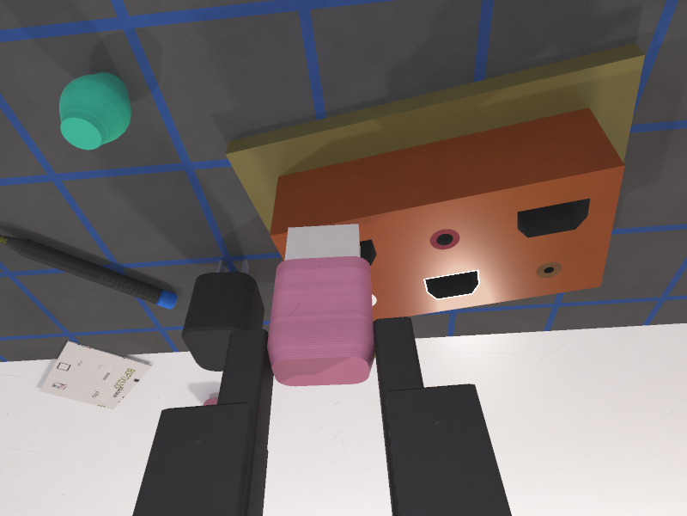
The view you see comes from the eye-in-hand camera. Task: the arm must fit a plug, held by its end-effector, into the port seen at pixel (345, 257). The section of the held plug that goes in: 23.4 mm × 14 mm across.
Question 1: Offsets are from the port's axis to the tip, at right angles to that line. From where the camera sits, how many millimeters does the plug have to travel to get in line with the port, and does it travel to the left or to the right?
7.4 mm, to the right
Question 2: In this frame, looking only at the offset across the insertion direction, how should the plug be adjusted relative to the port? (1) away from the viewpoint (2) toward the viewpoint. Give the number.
1
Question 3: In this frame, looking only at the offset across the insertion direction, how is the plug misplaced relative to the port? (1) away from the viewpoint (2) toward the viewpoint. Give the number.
2
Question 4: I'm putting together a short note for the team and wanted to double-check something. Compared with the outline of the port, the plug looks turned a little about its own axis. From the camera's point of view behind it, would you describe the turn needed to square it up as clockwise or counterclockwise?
Counterclockwise
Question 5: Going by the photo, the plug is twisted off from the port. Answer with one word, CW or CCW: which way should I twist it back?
CCW
